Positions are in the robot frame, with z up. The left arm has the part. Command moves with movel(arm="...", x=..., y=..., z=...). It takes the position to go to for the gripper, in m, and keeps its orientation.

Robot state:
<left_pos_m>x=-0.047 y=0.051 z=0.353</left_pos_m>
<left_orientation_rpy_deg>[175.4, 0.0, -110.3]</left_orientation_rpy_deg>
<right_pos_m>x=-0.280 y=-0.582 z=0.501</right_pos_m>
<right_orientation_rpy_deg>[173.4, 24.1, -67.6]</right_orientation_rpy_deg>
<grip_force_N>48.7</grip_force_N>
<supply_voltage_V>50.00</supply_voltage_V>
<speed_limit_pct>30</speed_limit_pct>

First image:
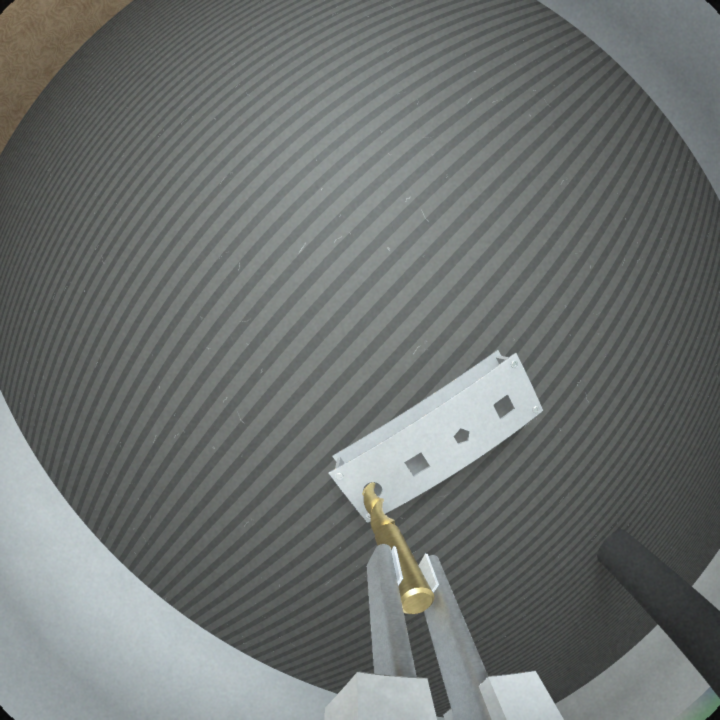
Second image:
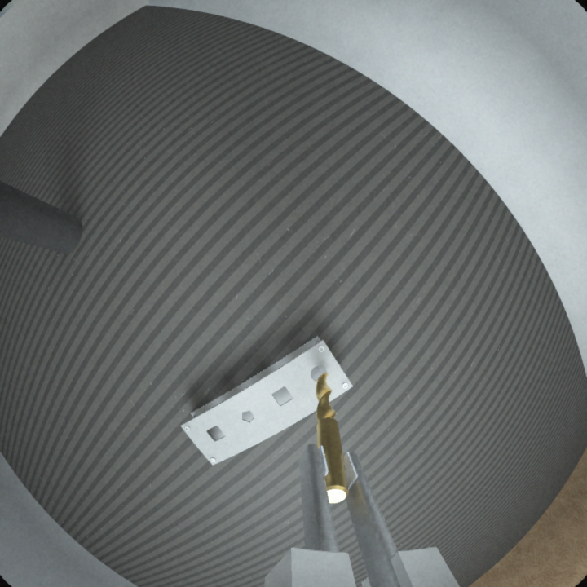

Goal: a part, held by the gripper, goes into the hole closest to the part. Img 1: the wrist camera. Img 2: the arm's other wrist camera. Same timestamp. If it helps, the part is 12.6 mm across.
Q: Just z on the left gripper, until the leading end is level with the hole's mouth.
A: movel(arm="left", x=-0.047, y=0.051, z=0.350)
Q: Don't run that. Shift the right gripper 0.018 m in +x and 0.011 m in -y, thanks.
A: movel(arm="right", x=-0.262, y=-0.593, z=0.501)
